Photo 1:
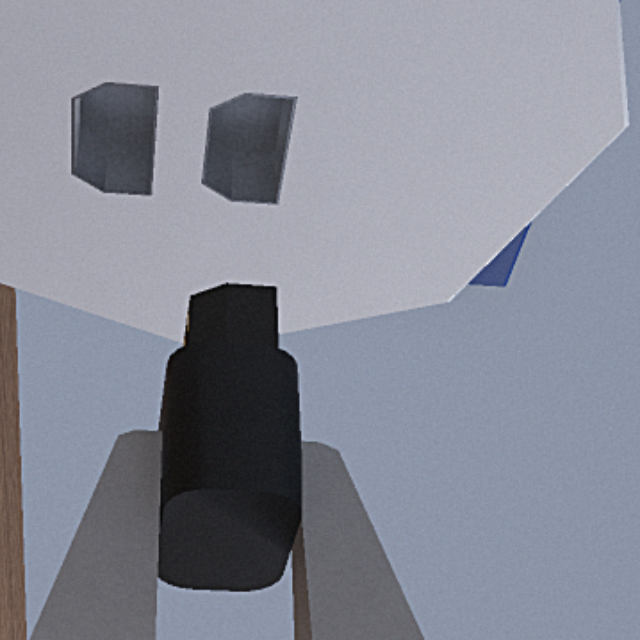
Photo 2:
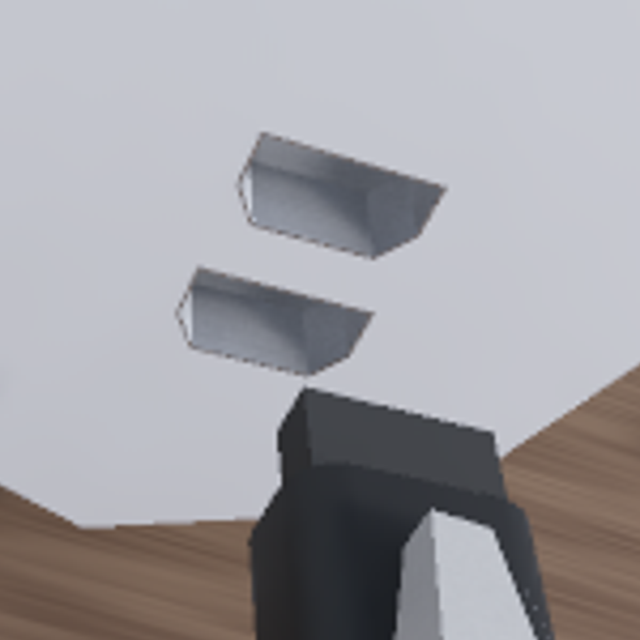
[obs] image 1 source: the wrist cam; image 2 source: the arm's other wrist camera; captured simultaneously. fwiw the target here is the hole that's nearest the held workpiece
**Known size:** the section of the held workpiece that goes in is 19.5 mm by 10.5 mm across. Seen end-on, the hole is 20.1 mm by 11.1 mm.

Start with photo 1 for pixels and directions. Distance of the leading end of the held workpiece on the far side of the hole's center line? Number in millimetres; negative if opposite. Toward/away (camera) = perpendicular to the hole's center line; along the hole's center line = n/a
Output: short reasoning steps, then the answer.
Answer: Photo 1: tip at (225, 330), hole at (246, 150)
Photo 2: tip at (376, 444), hole at (334, 202)
Let g be the gap along the axis, d the offset away from photo 1's camera, and s the offset to the right in photo 1
s ≈ -2.9 mm
In photo 1 it looks 23.1 mm out along the axis: 0.67 g + 0.74 d + 0.01 s = 23.1
In photo 2 it looks 1.5 mm across the axis (right is positive): 0.93 d + 0.37 s = 1.5
Solving: g = 31.5 mm, d = 2.8 mm
Final answer: 2.8

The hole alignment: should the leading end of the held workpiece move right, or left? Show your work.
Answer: Tip at (225, 330), hole at (246, 150)
Gap along the axis ≈ 31.3 mm
Pushed straight in, it lands at (226, 164)
Its miss has a component of 19.9 px left
Scale that way ≈ 6.88 px/mm
Offset = 19.9 / 6.88 = 2.9 mm
Final answer: Right

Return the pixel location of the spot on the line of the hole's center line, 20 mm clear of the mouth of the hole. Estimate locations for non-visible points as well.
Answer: (247, 251)

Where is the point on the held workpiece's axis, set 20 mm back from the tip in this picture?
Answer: (225, 462)

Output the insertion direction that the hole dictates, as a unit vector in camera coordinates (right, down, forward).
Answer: [0.00, -0.76, 0.65]

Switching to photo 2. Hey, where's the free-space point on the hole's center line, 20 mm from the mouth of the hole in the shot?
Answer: (348, 334)

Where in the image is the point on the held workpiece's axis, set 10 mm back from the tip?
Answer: (388, 526)

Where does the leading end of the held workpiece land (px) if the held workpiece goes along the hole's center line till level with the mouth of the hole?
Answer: (351, 227)
